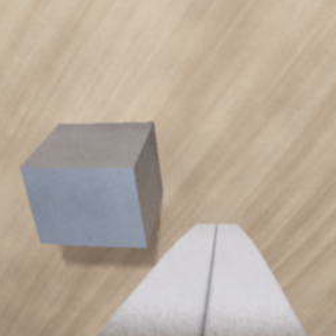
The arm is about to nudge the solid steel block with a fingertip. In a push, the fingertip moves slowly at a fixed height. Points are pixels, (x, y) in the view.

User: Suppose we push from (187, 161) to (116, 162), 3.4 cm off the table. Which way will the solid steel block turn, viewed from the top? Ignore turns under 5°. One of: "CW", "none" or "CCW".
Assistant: CCW
